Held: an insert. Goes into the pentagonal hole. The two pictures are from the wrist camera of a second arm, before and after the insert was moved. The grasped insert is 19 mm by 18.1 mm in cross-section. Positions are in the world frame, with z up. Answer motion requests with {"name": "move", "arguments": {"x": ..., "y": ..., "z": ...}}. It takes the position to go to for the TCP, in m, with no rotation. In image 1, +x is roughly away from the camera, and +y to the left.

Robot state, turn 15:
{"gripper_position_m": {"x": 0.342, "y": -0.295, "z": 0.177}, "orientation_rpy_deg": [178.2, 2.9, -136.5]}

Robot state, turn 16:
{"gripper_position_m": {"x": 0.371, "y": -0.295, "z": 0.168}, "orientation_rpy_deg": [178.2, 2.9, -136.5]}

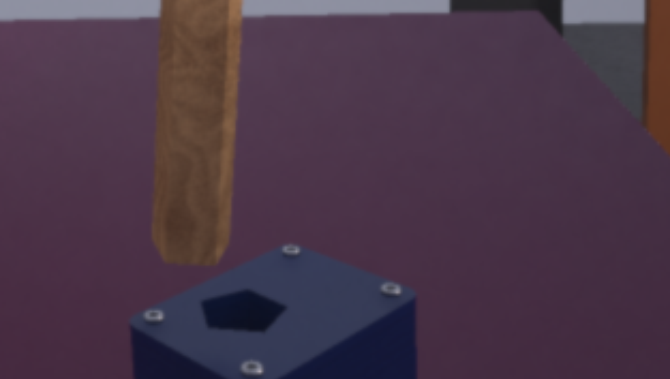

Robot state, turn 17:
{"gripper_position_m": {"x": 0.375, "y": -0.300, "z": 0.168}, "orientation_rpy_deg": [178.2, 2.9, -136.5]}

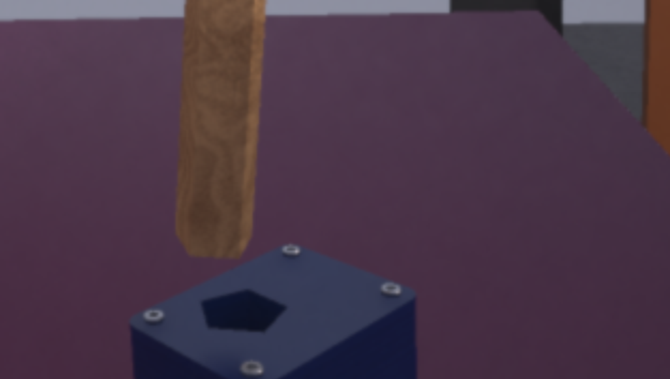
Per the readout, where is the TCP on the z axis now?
0.168
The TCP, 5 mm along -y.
{"name": "move", "arguments": {"x": 0.375, "y": -0.305, "z": 0.168}}
